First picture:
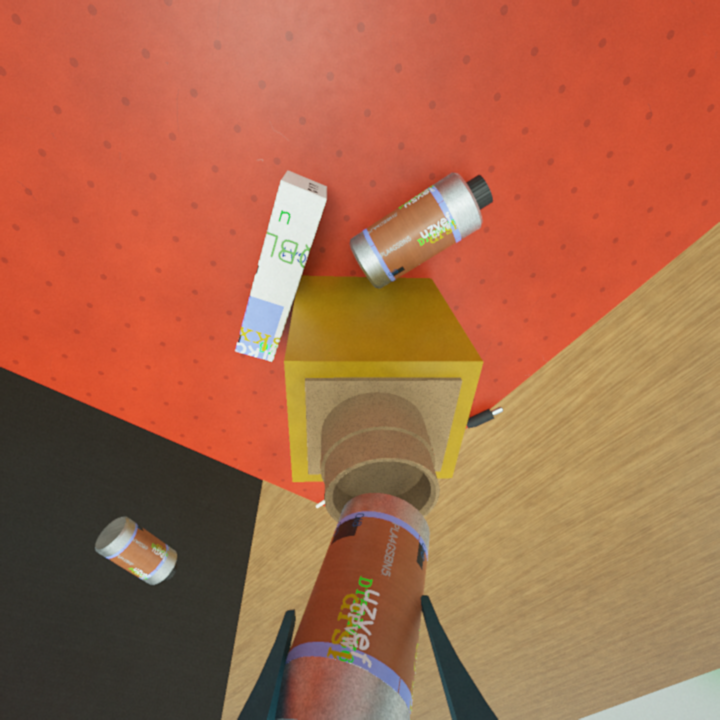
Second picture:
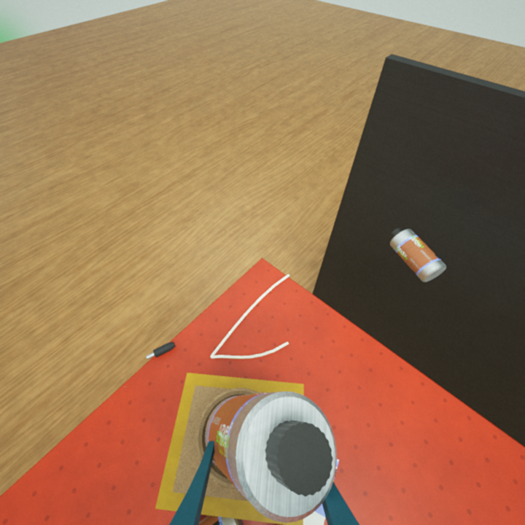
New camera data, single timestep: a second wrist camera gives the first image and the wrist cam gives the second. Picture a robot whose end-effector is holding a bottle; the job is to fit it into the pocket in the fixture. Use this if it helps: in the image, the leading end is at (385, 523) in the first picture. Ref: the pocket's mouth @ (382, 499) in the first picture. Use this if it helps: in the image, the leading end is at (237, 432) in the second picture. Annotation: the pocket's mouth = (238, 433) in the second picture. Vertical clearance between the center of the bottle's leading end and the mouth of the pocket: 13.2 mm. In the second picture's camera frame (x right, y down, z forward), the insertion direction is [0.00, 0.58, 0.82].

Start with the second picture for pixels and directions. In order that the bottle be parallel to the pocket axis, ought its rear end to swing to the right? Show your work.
Leading end at (237, 432)
50 mm back along its center line: (263, 441)
If it were straight, that would be at (230, 424)
The difference has a component of 33.1 px to the right
At about 2.14 px/mm, that's 33.1 / 2.14 = 15.5 mm
Its rear end leans asin(15.5 / 50) = 18° that way, so its leading end points to the left
Answer: no
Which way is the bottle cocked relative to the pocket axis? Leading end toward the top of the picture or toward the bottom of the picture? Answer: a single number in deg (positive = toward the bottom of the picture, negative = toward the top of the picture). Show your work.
Leading end at (237, 432)
50 mm back along its center line: (263, 441)
If it were straight, that would be at (230, 424)
The difference has a component of 17.1 px toward the bottom of the picture
At about 2.51 px/mm, that's 17.1 / 2.51 = 6.8 mm
Its rear end leans asin(6.8 / 50) = 8° that way, so its leading end points toward the top of the picture
Answer: -8
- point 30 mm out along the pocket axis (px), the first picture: (391, 560)
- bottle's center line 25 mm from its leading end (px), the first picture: (373, 574)
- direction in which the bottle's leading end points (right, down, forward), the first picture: [0.25, -0.42, 0.87]
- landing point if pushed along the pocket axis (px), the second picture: (239, 433)
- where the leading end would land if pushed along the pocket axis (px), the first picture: (381, 499)
